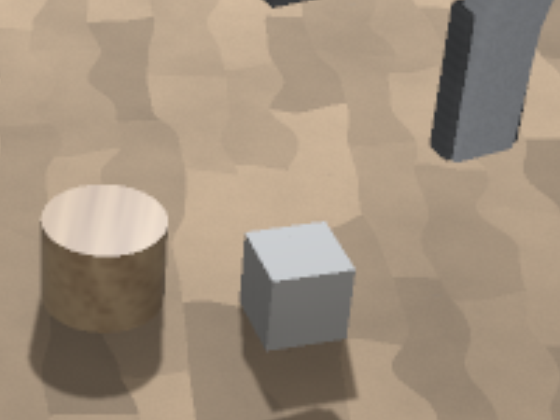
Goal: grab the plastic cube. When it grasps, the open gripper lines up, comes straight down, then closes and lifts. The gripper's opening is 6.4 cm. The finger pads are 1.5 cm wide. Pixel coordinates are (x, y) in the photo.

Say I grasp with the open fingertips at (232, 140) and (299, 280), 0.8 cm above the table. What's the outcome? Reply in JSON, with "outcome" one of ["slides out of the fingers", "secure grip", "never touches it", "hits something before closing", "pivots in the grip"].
{"outcome": "hits something before closing"}
